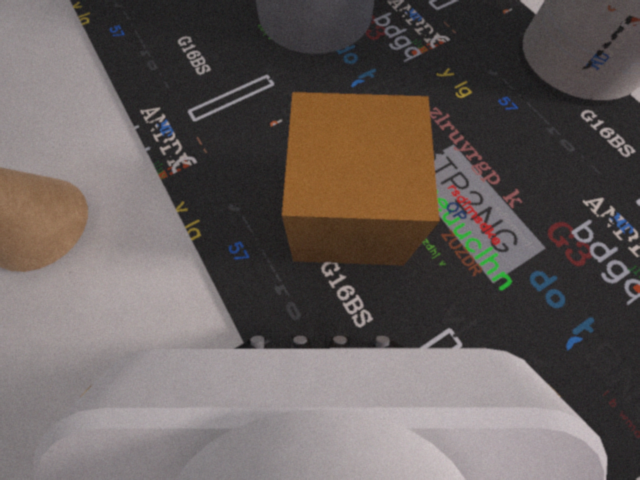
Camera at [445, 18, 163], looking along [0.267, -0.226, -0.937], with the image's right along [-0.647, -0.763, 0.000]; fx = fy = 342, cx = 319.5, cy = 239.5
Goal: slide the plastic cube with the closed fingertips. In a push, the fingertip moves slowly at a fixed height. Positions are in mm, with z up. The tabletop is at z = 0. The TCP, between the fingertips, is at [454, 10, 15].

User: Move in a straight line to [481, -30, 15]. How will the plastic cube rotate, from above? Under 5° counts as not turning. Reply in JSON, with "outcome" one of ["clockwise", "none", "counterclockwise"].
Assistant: {"outcome": "none"}

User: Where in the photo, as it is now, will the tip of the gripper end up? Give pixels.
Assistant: [347, 232]

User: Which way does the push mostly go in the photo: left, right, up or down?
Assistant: up

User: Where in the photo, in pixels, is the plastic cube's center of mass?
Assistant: [353, 187]

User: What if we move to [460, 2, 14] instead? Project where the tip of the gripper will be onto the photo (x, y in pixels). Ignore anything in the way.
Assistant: [324, 312]
